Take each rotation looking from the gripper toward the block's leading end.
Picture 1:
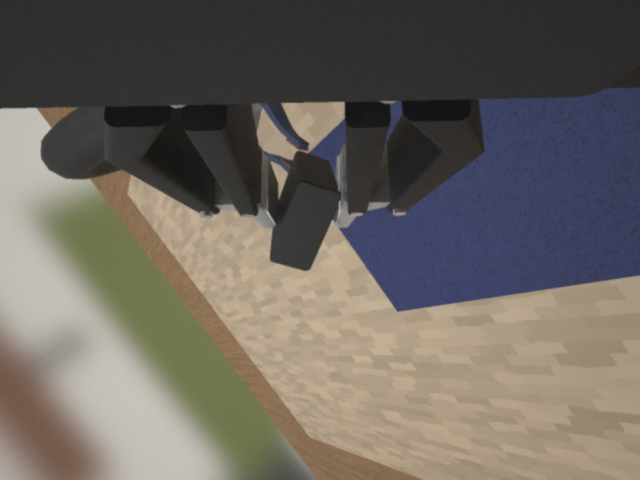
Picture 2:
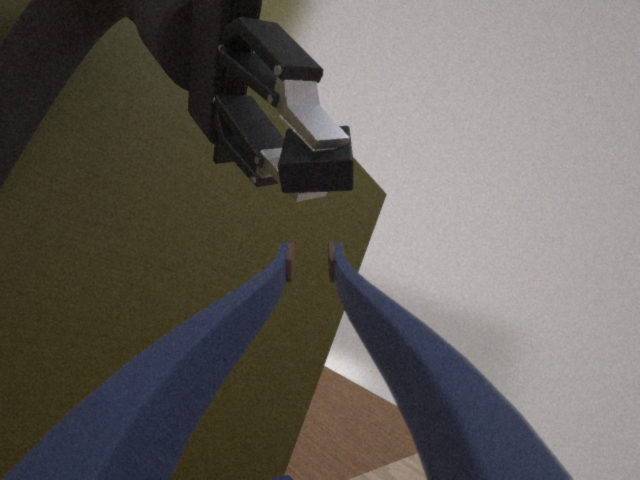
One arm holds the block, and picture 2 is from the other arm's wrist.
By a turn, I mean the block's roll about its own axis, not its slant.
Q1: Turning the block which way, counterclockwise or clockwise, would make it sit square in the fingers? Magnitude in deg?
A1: 21.7° counterclockwise
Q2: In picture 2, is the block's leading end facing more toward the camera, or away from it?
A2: Toward
